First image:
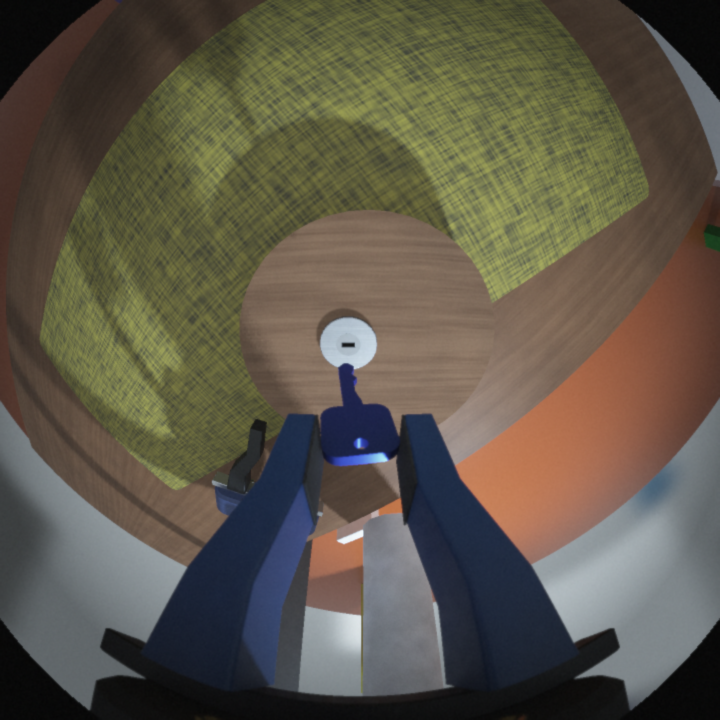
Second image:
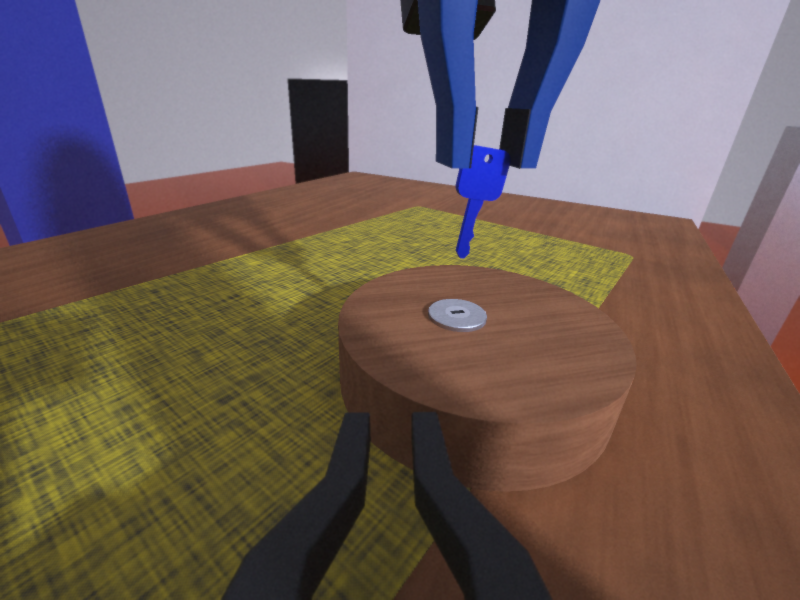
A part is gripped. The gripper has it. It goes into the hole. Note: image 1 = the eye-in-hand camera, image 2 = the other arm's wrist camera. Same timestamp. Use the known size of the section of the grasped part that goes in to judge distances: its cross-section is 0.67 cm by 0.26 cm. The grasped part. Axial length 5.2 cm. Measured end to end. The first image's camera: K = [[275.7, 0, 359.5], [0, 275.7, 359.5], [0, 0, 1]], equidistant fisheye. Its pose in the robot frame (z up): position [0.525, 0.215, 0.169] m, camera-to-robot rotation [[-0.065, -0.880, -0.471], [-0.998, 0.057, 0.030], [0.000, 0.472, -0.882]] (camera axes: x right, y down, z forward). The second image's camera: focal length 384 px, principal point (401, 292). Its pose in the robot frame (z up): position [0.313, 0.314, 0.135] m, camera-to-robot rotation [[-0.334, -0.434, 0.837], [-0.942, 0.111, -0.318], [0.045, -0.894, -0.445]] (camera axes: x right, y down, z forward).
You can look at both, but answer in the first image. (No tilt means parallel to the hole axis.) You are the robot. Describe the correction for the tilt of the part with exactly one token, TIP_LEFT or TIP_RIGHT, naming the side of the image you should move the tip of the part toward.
TIP_RIGHT

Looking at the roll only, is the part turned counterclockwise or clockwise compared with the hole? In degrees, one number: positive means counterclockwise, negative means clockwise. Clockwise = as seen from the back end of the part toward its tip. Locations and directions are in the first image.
0

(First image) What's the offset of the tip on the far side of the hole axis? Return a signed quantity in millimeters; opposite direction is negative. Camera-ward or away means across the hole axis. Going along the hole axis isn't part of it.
-3.7
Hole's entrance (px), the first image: (348, 344)
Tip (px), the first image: (345, 365)
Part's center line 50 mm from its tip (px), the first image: (362, 455)
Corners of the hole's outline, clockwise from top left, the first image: (341, 342), (355, 342), (355, 347), (341, 347)
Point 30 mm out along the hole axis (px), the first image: (345, 374)
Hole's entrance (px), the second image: (457, 312)
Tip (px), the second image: (461, 257)
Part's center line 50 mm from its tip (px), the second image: (488, 151)
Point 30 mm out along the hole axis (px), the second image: (464, 257)
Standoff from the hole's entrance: 28.7 mm
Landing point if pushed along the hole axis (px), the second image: (454, 308)
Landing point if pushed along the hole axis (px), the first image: (348, 338)
